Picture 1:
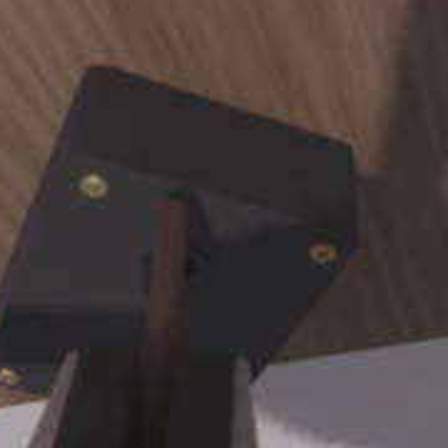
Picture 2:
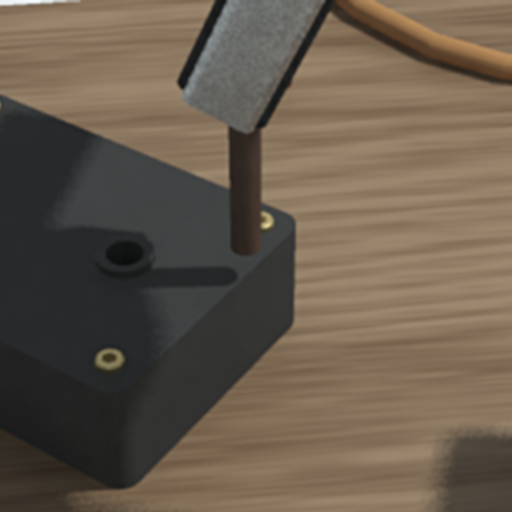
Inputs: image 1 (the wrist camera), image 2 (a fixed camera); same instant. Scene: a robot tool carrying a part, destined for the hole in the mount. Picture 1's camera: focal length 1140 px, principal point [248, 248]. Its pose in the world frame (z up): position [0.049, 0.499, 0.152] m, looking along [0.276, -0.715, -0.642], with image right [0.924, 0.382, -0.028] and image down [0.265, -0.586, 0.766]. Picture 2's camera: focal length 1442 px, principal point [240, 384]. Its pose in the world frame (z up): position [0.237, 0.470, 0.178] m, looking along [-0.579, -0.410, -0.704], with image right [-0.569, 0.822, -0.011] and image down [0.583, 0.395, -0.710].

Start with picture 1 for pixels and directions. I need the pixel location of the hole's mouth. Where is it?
[181, 268]
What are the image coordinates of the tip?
[174, 210]
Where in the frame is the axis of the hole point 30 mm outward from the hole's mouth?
[169, 412]
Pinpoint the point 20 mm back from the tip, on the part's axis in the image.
[164, 309]
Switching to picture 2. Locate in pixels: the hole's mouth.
[124, 252]
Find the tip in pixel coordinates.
[246, 246]
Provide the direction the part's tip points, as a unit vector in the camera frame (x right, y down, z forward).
[0.01, 0.71, 0.70]
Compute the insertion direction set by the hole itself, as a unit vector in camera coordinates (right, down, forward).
[0.01, 0.71, 0.70]
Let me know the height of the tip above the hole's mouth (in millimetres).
4.8
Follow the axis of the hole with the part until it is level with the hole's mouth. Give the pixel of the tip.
[246, 269]
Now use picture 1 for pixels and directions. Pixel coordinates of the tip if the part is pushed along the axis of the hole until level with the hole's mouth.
[176, 188]
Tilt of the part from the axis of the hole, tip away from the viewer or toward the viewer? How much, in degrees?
0°
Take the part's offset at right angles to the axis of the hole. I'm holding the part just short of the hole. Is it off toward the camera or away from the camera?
It's off toward the camera.
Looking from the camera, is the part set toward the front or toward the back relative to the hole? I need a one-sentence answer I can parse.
It is set toward the front.
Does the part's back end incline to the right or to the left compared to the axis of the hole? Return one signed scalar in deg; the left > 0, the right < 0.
0
